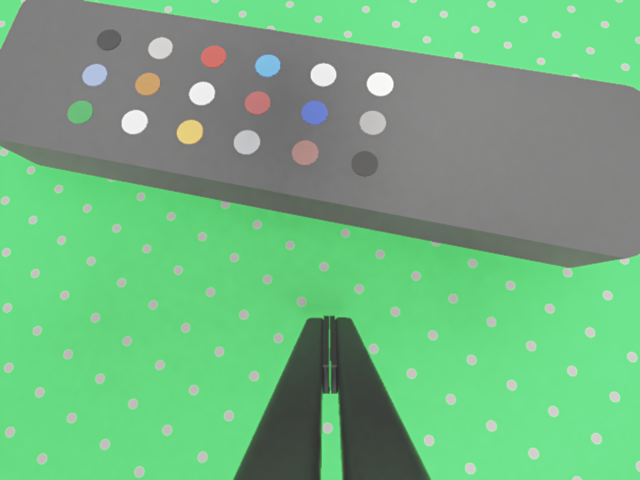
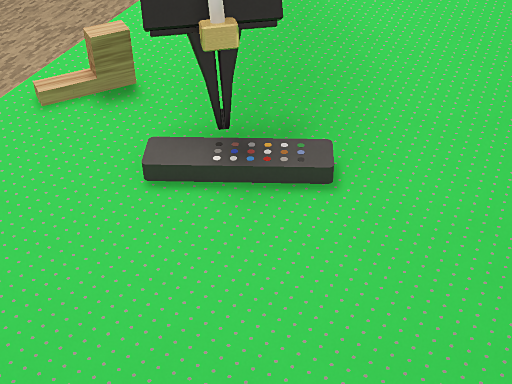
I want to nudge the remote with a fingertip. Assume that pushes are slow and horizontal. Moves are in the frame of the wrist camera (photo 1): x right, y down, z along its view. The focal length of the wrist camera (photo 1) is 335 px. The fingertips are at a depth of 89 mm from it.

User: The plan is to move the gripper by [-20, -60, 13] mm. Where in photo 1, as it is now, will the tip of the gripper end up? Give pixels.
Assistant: [262, 119]

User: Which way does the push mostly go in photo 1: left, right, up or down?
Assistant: up

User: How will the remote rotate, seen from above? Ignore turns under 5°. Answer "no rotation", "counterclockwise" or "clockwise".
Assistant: clockwise
